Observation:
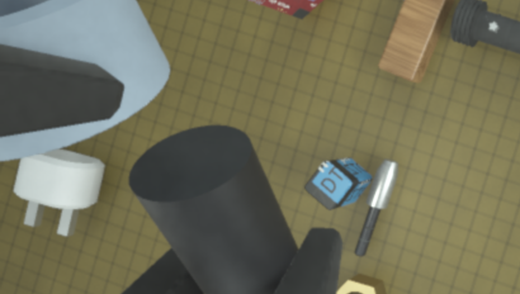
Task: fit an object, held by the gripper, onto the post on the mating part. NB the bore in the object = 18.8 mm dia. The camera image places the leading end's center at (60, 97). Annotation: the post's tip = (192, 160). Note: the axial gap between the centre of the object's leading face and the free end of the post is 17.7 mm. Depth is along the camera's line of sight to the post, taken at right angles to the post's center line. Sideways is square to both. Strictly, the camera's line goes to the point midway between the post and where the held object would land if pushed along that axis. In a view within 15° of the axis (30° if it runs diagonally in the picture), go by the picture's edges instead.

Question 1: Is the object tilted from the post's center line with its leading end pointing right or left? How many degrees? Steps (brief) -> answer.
Leading end at (60, 97)
10 mm back along its center line: (14, 32)
If it were straight, that would be at (15, 33)
The difference has a component of 0.1 px right
At about 10.54 px/mm, that's 0.1 / 10.54 = 0.0 mm
Its rear end leans asin(0.0 / 10) = 0° that way
Answer: 0°
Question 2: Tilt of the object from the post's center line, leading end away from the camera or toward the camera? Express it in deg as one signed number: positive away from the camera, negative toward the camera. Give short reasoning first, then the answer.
Leading end at (60, 97)
10 mm back along its center line: (14, 32)
If it were straight, that would be at (15, 33)
The difference has a component of 1.6 px away from the camera
At about 3.42 px/mm, that's 1.6 / 3.42 = 0.5 mm
Its rear end leans asin(0.5 / 10) = 3° that way, so its leading end points toward the camera
Answer: -3
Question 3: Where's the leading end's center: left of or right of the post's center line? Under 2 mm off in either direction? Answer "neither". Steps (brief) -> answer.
Leading end at (60, 97), post at (192, 160)
Gap along the axis ≈ 17.7 mm
Pushed straight on, it lands at (123, 186)
Its miss has a component of 72.7 px left
Scale that way ≈ 7.48 px/mm
Offset = 72.7 / 7.48 = 9.7 mm
Answer: left
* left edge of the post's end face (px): (130, 188)
